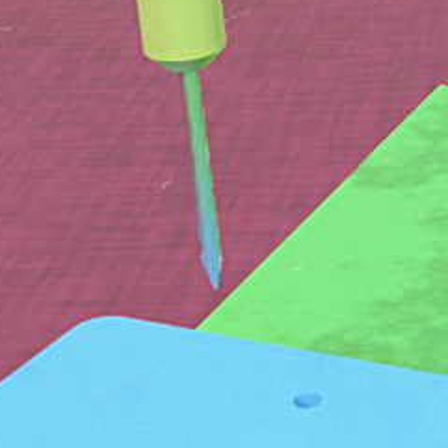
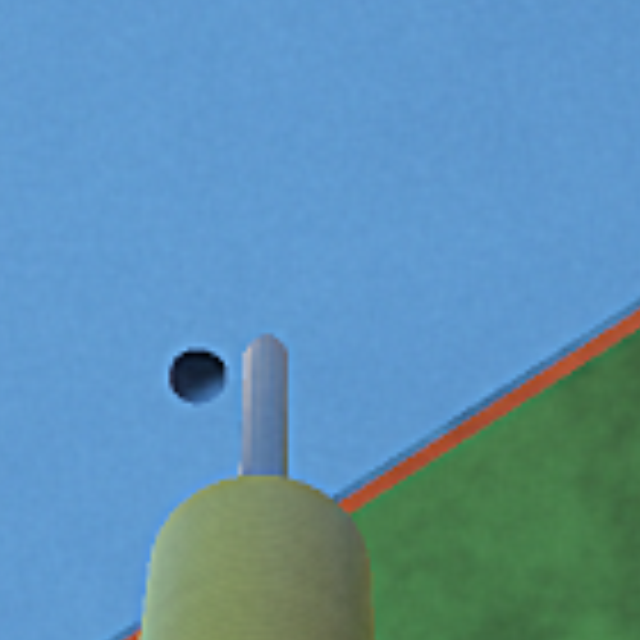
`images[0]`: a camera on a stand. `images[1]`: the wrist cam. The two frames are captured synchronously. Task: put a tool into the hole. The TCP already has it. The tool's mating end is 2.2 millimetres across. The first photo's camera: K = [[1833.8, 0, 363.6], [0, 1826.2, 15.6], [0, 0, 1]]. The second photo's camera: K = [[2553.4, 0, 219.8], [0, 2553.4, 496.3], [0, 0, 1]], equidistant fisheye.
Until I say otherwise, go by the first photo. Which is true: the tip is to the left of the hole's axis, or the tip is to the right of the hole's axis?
Left
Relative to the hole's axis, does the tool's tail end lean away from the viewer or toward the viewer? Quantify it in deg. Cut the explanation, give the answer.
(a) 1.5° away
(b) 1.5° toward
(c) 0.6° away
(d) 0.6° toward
b
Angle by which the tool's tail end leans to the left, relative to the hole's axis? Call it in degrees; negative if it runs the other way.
0.7
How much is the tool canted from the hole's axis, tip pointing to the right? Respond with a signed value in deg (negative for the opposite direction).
0.7
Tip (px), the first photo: (215, 287)
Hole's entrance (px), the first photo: (307, 400)
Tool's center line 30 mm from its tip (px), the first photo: (184, 39)
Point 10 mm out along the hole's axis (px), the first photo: (299, 322)
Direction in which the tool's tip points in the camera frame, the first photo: [0.09, 0.94, 0.33]
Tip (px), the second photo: (267, 335)
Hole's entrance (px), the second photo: (197, 376)
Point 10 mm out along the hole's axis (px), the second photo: (195, 444)
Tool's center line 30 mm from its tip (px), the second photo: (259, 586)
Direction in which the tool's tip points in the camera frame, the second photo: [0.03, -0.39, 0.92]
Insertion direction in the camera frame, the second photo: [0.01, -0.41, 0.91]
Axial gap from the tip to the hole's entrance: 15 mm
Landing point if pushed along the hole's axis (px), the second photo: (264, 240)
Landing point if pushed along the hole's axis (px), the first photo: (229, 407)
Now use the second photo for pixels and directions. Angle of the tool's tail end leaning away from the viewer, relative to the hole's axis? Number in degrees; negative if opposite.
-1.2
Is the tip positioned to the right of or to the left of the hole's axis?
Right
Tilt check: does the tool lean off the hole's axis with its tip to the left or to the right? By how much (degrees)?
Right, 1.2°
